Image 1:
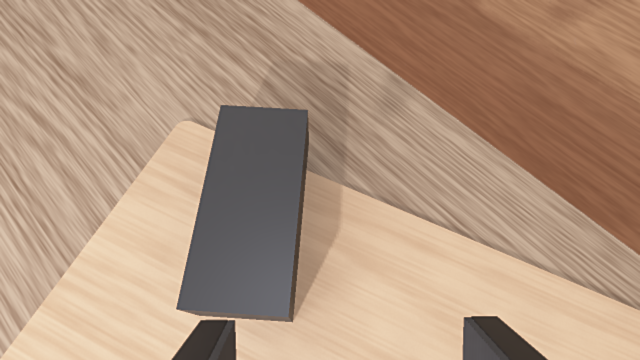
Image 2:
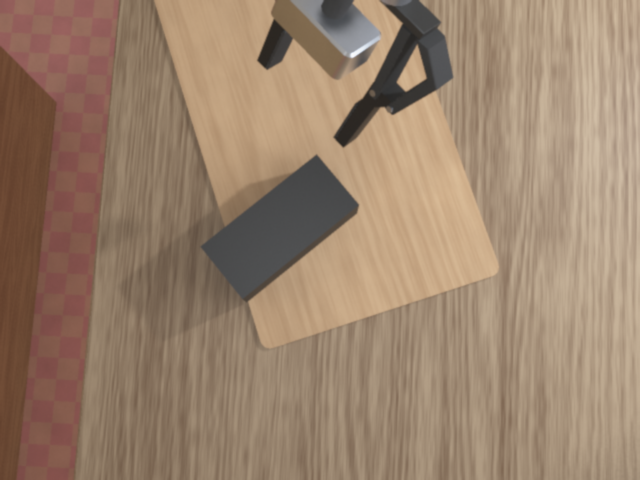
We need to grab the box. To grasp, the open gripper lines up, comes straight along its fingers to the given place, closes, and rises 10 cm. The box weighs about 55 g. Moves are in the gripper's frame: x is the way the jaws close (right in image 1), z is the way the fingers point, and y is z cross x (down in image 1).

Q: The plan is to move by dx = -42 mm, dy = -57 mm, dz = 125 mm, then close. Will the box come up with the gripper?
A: Yes
